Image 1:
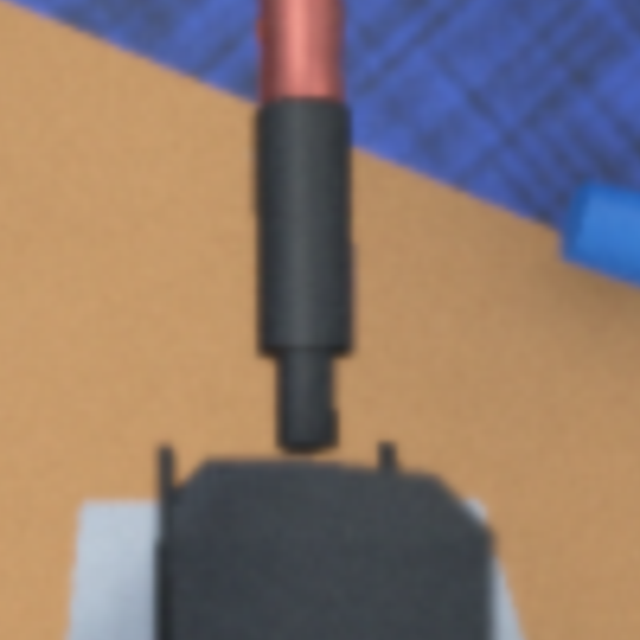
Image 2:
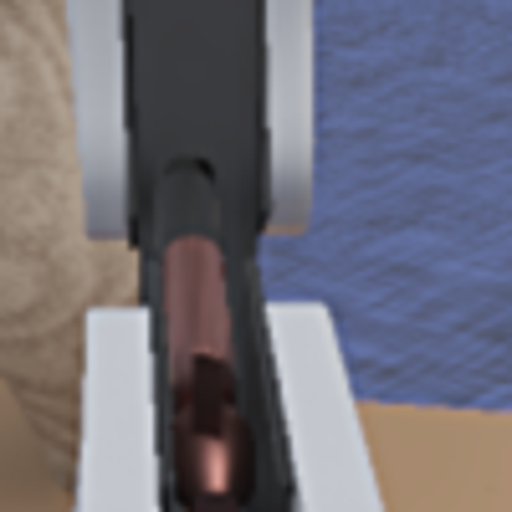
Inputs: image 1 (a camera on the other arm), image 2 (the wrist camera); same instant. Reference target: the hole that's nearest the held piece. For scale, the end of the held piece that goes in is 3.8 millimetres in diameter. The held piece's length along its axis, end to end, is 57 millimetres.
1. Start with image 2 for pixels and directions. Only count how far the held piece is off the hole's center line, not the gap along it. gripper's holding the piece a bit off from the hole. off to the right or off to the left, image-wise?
to the left

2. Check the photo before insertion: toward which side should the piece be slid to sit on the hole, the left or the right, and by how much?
The right, 1.2 mm

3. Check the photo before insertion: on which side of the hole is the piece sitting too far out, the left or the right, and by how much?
The left, 1.2 mm

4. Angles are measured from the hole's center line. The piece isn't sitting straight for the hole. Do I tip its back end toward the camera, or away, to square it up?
Toward

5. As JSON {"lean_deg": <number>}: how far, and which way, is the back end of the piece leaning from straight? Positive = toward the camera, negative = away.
{"lean_deg": -8}

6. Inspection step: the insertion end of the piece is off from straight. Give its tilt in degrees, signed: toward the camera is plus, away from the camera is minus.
8°

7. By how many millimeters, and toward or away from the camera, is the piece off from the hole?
0.9 mm toward the camera.

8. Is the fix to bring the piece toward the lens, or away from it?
Away from the lens, 0.9 mm.

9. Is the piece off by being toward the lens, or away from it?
Toward the lens, 0.9 mm.
